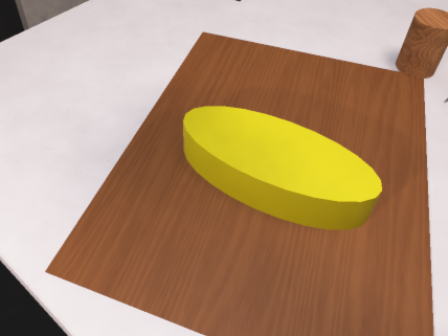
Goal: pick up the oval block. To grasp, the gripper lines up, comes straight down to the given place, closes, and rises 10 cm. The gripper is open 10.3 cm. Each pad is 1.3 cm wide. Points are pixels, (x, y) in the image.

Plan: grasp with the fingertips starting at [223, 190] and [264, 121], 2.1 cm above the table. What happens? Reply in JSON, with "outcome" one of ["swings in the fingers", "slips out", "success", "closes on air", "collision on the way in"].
{"outcome": "success"}
